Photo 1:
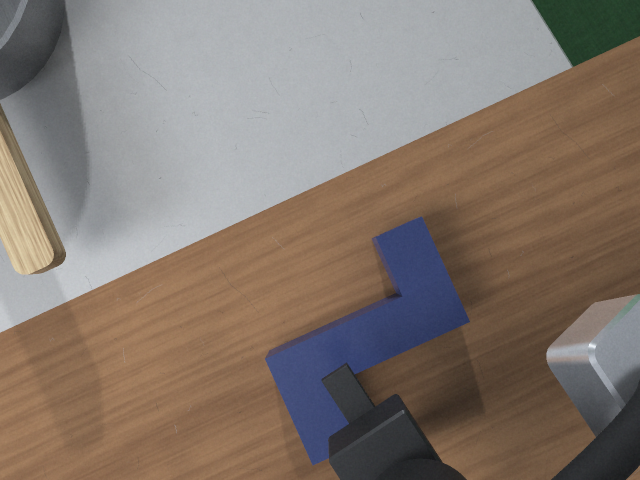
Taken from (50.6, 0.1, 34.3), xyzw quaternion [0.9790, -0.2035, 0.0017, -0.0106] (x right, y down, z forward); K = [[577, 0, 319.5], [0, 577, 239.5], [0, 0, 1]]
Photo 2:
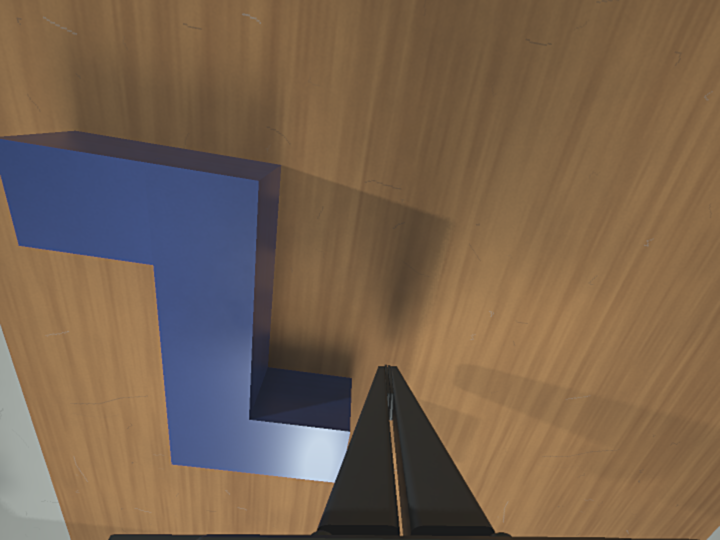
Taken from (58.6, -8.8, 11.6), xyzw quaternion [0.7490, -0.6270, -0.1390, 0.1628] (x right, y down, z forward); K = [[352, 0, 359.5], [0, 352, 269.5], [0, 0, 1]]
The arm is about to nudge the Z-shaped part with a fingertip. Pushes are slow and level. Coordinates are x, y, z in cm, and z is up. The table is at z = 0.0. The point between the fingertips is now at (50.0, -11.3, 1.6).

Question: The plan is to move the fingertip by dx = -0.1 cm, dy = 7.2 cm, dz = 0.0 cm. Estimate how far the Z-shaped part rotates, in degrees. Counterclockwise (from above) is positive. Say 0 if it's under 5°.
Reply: -14
